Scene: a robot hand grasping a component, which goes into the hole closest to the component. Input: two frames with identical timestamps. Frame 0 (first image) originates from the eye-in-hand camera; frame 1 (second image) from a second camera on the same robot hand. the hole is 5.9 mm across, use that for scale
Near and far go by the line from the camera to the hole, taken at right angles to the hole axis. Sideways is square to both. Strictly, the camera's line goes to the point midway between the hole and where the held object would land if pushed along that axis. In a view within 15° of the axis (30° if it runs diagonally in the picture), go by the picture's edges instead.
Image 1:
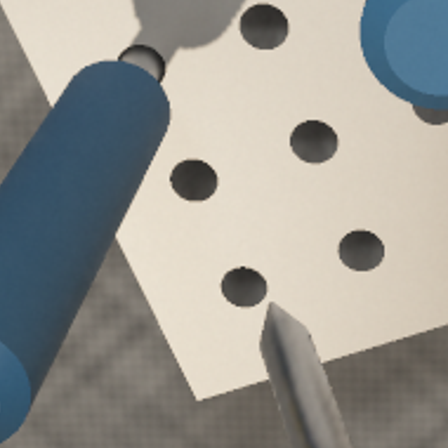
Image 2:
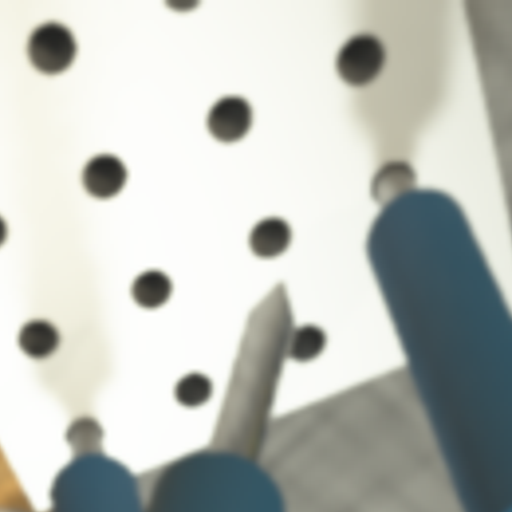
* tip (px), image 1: [271, 305]
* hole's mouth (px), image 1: [314, 142]
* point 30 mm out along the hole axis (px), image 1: [280, 259]
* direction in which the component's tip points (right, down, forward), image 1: [-0.32, -0.36, 0.88]
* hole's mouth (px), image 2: [229, 119]
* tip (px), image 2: [281, 282]
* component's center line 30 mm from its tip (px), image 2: [233, 456]
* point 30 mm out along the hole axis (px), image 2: [270, 251]
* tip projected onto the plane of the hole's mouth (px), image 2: [228, 111]
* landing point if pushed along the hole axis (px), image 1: [315, 149]

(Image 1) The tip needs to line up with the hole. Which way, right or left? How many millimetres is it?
left, 0.4 mm

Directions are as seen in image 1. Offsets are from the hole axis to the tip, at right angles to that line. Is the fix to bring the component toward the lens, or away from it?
Toward the lens, 0.9 mm.

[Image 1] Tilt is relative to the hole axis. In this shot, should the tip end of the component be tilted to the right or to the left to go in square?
It should be tilted to the right.

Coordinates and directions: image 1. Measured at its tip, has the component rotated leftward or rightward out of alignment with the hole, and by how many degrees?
Leftward, 17.1°
